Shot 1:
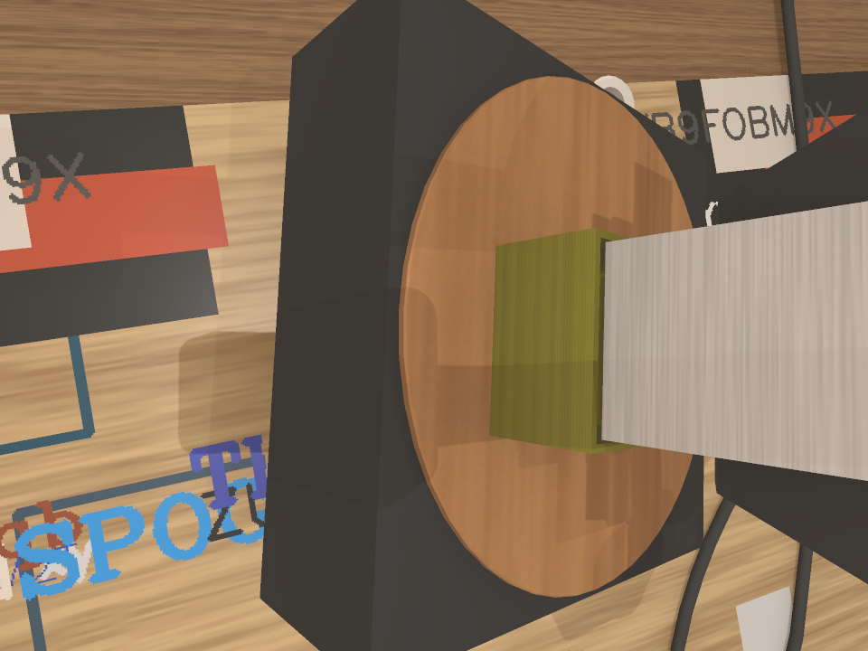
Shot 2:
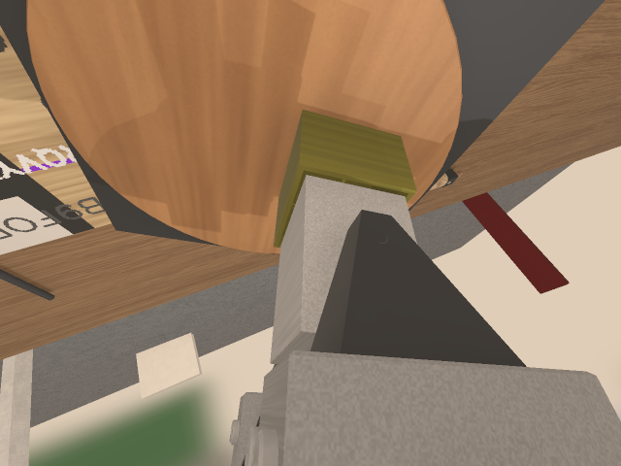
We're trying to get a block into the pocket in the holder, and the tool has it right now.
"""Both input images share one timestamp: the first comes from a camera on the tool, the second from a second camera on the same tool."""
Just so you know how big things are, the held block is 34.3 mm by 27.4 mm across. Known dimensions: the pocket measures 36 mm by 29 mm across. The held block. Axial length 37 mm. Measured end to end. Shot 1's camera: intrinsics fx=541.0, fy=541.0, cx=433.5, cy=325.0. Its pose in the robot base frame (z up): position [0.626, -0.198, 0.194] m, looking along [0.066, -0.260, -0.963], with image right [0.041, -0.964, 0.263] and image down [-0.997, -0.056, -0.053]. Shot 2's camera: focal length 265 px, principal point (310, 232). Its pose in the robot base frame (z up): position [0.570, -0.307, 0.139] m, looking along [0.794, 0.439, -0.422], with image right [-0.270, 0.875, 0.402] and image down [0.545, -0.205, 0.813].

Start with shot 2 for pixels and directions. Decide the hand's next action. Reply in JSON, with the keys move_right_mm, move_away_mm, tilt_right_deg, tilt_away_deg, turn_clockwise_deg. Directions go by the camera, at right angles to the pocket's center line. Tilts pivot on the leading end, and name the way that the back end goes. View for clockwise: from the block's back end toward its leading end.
{"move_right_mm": 0.0, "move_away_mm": 0.0, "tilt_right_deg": 0, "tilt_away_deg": 0, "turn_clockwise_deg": 0}
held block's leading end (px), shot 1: (643, 343)
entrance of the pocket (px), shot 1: (641, 343)
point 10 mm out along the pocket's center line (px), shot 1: (694, 344)
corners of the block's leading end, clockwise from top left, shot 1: (605, 242), (677, 265), (675, 431), (601, 439)
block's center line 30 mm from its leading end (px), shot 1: (834, 344)
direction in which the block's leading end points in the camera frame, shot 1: [-0.65, 0.02, 0.76]
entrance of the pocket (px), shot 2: (334, 223)
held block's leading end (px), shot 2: (334, 224)
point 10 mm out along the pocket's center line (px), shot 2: (336, 250)
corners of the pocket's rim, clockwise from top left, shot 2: (303, 170), (409, 193), (354, 257), (278, 245)
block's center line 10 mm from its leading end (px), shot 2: (336, 252)
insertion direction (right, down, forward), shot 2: [0.01, -0.82, 0.57]
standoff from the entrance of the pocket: 0.4 mm
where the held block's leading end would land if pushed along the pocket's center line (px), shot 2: (334, 223)
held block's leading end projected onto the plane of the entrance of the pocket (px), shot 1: (641, 343)
